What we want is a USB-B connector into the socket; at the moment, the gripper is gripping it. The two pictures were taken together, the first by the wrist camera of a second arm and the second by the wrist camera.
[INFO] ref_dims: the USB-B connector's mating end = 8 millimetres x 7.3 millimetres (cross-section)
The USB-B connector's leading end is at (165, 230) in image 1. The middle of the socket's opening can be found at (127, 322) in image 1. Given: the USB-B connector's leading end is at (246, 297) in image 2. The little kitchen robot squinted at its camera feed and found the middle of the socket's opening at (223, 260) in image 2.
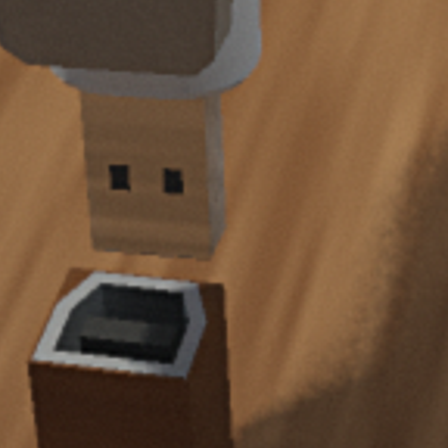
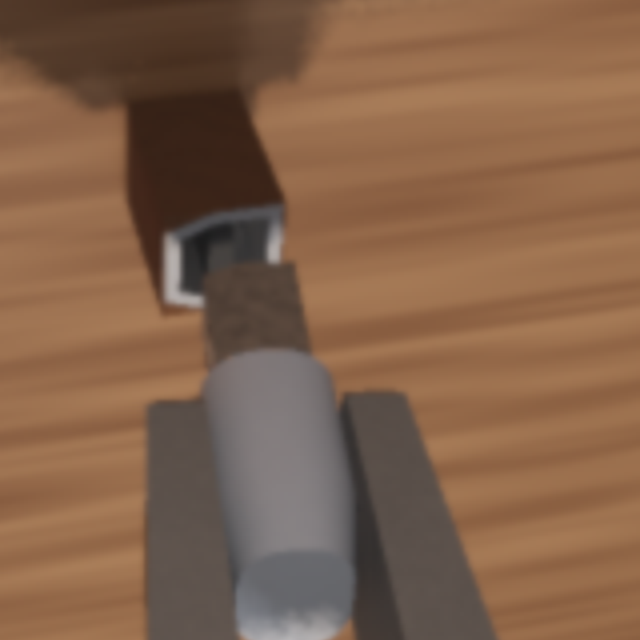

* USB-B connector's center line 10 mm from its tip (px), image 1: (157, 93)
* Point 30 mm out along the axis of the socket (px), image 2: (320, 526)
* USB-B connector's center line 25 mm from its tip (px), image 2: (285, 543)
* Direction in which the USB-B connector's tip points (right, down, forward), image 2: [-0.07, -0.60, 0.80]
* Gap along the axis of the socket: 8.3 mm
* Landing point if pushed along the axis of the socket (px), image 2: (222, 232)
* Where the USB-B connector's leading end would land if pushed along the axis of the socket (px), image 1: (172, 325)

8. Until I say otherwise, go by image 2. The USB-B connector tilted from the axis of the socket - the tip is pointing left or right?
Right

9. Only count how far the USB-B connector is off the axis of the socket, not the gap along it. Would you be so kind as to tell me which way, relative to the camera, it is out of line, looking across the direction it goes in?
Toward the camera

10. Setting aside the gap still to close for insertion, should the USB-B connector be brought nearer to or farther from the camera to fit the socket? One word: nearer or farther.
farther

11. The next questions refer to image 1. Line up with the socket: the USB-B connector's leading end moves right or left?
Left

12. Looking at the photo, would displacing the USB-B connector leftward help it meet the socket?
Yes

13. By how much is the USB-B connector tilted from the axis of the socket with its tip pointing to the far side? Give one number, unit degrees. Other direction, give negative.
-8

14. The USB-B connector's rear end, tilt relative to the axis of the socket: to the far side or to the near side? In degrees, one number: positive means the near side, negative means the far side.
-8
